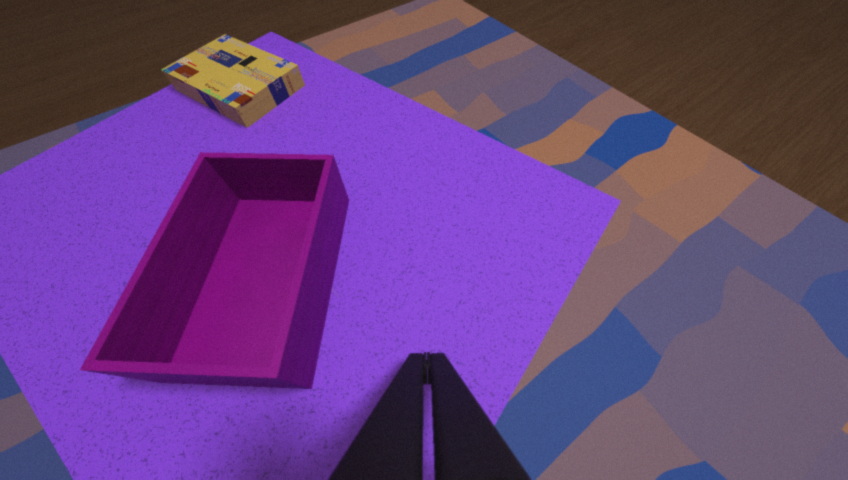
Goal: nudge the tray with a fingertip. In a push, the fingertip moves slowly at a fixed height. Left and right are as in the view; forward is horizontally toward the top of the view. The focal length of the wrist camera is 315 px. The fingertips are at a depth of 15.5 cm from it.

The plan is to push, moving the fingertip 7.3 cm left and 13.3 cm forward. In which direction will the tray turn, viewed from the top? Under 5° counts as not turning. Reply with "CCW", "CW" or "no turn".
CCW
